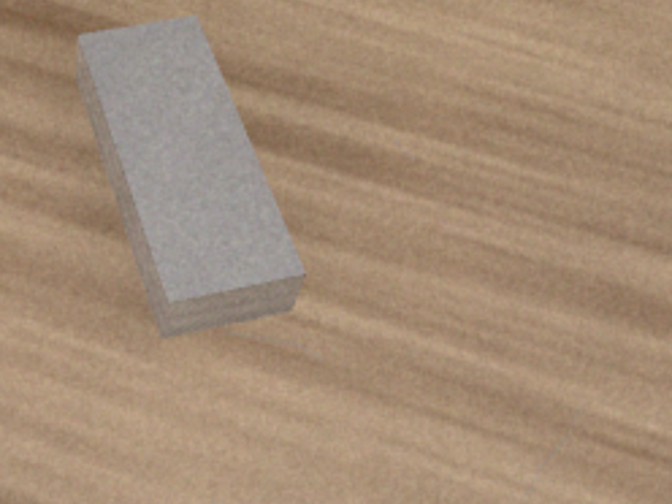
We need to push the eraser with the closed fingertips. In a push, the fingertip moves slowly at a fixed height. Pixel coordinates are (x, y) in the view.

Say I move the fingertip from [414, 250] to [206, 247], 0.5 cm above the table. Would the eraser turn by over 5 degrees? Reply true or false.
true
